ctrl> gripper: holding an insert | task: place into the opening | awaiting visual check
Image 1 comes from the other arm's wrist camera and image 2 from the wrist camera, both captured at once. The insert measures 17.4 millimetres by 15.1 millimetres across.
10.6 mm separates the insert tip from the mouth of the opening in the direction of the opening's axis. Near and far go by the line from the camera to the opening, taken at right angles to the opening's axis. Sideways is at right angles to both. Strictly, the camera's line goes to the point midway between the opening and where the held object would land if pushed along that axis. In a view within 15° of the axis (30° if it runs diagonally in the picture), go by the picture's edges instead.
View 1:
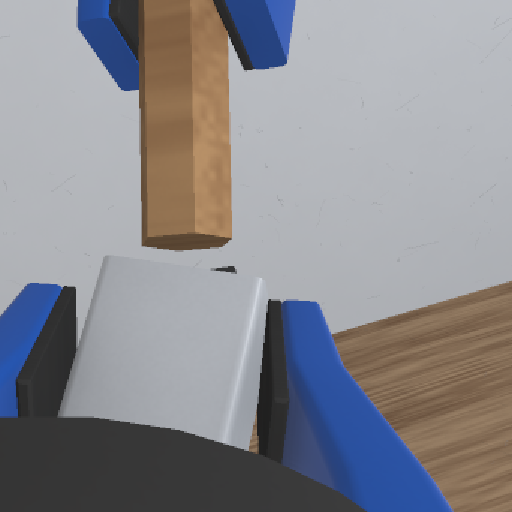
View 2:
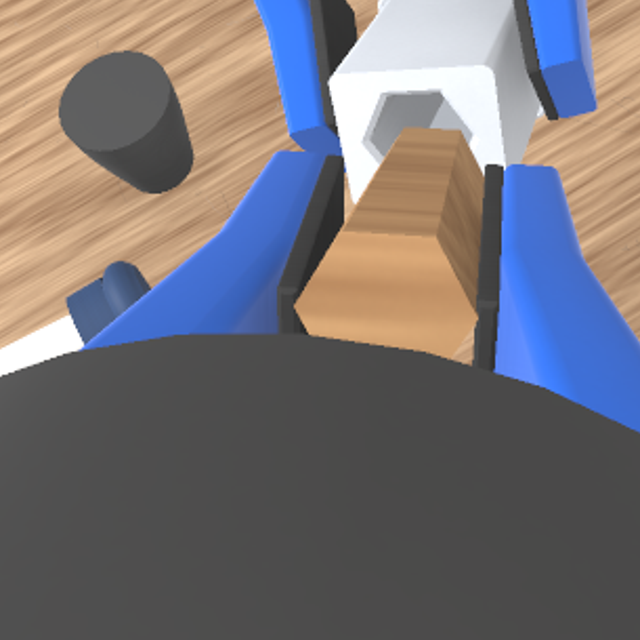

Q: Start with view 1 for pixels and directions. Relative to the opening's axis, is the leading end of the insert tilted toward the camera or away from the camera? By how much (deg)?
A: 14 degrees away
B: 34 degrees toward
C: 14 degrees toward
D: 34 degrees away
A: A
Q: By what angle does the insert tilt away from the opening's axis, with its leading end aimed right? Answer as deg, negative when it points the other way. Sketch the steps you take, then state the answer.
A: Leading end at (186, 242)
30 mm back along its center line: (182, 79)
If it were straight, that would be at (222, 103)
The difference has a component of 42.3 px left
At about 5.34 px/mm, that's 42.3 / 5.34 = 7.9 mm
Its tail end leans asin(7.9 / 30) = 15° that way, so its leading end points right
Answer: 15
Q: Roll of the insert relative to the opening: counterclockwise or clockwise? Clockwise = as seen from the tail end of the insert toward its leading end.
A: Clockwise
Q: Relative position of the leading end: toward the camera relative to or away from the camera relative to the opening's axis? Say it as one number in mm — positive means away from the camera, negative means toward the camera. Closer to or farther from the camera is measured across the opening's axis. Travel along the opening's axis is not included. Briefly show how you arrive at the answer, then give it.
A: View 1: leading end at (186, 242), opening at (193, 296)
View 2: leading end at (430, 177), opening at (419, 140)
Let g be the gap along the axis, d the offset away from view 1's camera, and s the offset to the right in view 1
s ≈ -3.6 mm
In view 1 it looks 9.1 mm out along the axis: 0.93 g - 0.36 d = 9.1
In view 2 it looks 4.2 mm out along the axis: 0.49 g + 0.58 d + 0.65 s = 4.2
Solving: g = 10.7 mm, d = 2.3 mm
Answer: 2.3
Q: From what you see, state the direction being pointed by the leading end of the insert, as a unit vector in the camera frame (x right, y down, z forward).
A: [0.02, 1.00, -0.06]
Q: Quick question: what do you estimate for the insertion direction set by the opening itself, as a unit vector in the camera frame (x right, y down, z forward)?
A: [-0.23, 0.93, -0.30]
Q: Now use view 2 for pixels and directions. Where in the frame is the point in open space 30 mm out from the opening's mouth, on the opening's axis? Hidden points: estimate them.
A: (371, 233)
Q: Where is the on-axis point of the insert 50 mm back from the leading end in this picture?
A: (403, 256)
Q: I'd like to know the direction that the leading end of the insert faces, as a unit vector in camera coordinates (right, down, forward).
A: [0.09, -0.23, 0.97]
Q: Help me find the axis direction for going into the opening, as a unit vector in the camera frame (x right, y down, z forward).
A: [0.25, -0.51, 0.82]
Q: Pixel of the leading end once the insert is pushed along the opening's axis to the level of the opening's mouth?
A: (444, 146)
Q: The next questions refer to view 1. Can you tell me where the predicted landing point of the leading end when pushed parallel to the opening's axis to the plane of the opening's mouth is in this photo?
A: (172, 295)
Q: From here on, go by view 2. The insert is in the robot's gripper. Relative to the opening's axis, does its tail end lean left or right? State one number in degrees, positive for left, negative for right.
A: -1
